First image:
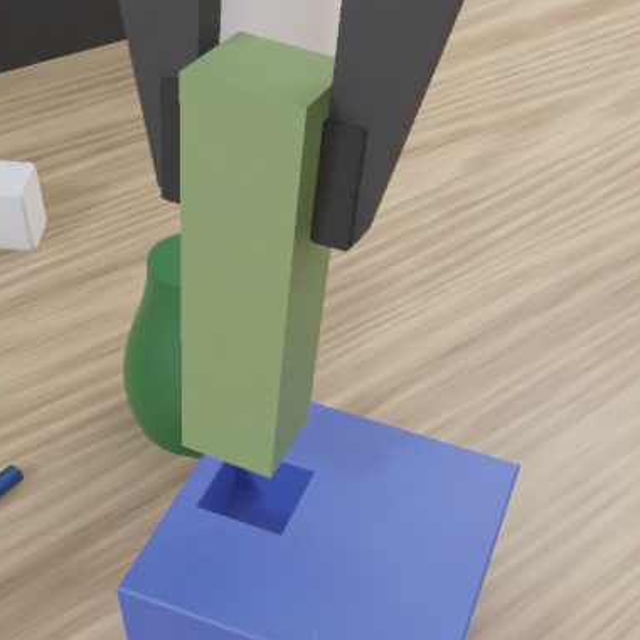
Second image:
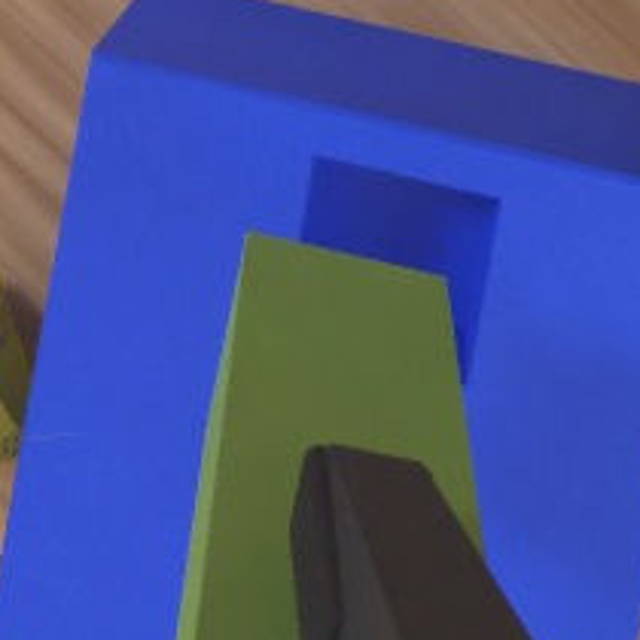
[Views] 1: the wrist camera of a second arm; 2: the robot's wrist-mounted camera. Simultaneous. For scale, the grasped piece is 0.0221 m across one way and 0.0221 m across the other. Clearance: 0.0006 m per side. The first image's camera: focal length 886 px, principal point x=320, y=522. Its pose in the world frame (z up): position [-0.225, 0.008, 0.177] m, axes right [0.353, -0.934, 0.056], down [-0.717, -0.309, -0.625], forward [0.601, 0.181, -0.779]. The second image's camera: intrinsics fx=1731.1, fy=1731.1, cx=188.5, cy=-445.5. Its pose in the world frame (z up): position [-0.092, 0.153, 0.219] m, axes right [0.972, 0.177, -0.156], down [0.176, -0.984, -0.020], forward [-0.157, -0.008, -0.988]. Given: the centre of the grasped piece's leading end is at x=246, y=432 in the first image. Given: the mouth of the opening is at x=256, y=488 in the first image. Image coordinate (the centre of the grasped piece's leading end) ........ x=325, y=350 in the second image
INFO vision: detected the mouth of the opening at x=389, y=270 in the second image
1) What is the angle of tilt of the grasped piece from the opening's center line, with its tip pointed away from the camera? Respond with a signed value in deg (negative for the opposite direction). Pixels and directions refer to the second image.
-2

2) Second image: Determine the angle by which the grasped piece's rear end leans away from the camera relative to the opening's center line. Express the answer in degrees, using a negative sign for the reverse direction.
2

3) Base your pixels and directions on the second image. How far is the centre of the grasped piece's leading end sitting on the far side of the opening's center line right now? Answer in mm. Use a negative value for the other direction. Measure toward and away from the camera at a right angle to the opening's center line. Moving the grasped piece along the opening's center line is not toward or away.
-0.1

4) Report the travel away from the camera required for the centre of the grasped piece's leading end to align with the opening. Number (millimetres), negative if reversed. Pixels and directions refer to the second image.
0.1

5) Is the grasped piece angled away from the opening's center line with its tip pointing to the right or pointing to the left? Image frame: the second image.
left

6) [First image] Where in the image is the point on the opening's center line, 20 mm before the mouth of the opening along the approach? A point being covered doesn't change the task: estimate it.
x=256, y=434

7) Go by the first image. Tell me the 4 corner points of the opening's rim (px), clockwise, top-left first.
x=233, y=445, x=314, y=470, x=280, y=534, x=196, y=505

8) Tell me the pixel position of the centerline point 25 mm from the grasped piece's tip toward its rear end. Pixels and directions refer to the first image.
x=252, y=345

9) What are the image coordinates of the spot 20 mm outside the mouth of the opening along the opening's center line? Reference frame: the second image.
x=382, y=339

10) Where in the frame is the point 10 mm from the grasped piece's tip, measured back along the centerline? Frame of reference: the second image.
x=324, y=396

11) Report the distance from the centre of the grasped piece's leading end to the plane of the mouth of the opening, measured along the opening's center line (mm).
26.2 mm

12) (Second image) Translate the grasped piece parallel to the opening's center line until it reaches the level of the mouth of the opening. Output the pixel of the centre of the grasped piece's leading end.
x=342, y=259

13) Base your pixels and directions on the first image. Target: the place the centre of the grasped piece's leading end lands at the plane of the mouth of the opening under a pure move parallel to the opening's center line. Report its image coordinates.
x=247, y=504

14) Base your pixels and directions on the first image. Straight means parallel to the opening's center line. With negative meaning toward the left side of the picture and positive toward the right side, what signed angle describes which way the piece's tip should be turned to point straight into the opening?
+3°
